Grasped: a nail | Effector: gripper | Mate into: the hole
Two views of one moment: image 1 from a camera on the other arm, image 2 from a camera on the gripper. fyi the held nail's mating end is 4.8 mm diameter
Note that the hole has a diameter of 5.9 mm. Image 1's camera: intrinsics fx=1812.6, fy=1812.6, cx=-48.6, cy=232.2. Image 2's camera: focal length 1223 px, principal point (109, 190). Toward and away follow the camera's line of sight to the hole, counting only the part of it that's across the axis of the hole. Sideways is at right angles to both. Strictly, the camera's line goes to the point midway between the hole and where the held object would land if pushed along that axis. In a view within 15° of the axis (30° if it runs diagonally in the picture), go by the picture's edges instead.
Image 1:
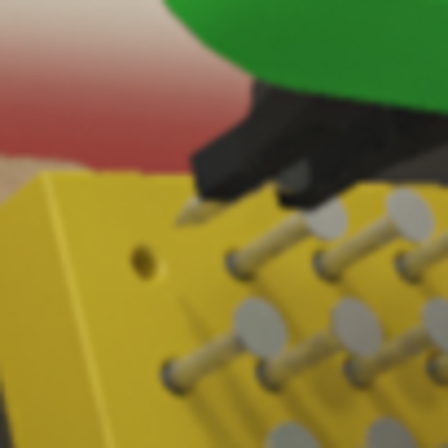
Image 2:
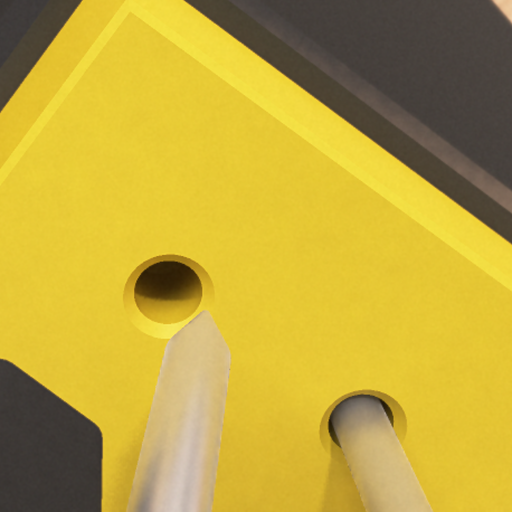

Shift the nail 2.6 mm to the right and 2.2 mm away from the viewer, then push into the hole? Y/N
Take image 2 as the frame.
No. That move goes the wrong way. Tilt the nail's tail end 10° to the right, pivoting on its leading end. Shift the nail 2.6 mm to the left and 2.2 mm away from the viewer. Then guide it straight in.
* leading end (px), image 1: (174, 224)
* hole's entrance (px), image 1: (148, 264)
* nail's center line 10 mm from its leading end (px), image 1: (204, 207)
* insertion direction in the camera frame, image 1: [-0.48, 0.41, 0.78]
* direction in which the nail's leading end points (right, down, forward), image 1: [-0.40, 0.29, 0.87]
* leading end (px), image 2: (205, 314)
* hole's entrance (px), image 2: (168, 297)
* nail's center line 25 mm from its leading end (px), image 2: (171, 502)
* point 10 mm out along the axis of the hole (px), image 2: (177, 349)
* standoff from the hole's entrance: 9.5 mm
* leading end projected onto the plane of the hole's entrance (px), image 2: (194, 267)
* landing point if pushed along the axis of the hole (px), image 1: (144, 246)
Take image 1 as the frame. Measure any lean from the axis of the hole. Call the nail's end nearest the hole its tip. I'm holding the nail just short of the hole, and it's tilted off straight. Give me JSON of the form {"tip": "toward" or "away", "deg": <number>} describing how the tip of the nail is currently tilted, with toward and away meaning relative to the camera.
{"tip": "away", "deg": 10}
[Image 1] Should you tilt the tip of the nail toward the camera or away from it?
toward
